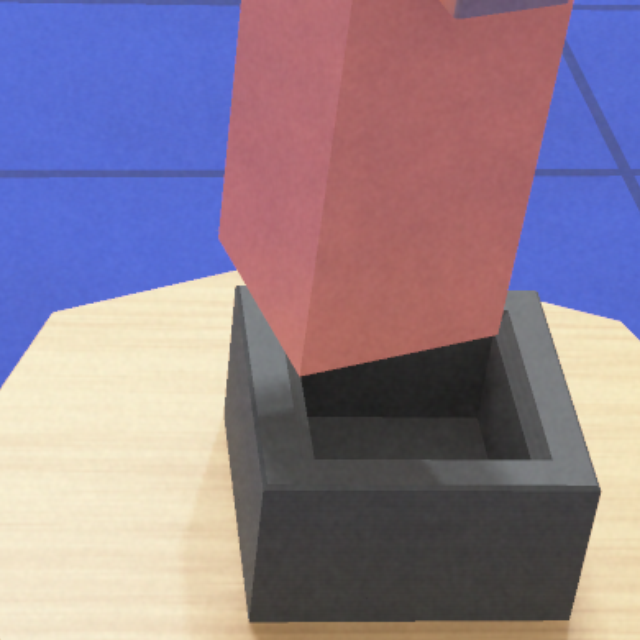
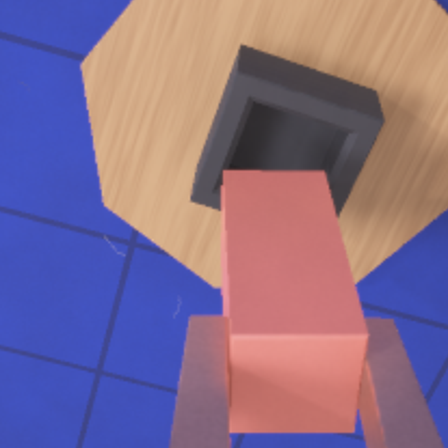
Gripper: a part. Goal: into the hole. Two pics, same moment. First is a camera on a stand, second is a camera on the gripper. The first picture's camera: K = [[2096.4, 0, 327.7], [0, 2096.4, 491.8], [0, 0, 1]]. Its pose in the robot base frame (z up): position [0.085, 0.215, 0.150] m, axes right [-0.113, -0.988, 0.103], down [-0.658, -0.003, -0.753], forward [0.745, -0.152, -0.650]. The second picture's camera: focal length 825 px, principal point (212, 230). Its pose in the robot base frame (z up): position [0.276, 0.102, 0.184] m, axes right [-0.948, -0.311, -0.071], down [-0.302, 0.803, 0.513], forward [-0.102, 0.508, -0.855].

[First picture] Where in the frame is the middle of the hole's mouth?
(410, 380)
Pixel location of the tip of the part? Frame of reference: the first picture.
(355, 289)
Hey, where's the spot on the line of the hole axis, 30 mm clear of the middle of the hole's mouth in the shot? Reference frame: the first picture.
(452, 120)
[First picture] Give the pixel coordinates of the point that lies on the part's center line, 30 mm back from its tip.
(398, 23)
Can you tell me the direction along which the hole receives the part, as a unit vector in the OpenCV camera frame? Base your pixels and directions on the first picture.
[-0.10, 0.75, 0.65]
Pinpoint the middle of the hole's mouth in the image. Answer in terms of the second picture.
(283, 163)
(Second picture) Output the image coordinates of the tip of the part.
(270, 213)
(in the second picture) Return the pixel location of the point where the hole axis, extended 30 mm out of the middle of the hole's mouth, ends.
(284, 235)
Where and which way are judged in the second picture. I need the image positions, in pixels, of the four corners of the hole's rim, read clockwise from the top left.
(253, 104), (349, 136), (311, 218), (221, 189)
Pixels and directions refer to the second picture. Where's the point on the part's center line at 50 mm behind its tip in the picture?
(294, 377)
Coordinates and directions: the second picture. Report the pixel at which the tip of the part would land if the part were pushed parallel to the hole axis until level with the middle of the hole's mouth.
(271, 188)
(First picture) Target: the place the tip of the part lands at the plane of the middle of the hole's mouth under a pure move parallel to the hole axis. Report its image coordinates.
(343, 378)
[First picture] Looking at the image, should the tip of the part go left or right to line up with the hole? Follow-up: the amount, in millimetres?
right, 7 mm
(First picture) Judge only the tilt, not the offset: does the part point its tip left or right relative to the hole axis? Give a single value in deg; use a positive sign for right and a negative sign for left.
-1
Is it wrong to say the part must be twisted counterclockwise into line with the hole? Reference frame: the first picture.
Yes
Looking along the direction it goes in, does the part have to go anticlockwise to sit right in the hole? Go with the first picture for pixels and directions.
No
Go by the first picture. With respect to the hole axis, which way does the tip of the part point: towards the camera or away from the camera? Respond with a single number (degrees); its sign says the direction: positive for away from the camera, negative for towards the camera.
+5
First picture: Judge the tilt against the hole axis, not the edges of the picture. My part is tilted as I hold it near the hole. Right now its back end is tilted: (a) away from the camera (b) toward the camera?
b
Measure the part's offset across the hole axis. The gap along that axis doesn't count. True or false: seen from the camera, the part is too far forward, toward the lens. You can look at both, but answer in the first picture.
True
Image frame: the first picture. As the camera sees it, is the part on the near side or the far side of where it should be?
the near side
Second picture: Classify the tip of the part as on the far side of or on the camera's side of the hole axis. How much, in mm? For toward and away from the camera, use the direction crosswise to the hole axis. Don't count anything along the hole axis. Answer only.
far side, 6 mm
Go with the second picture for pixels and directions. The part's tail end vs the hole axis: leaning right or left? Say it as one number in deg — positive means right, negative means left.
+5
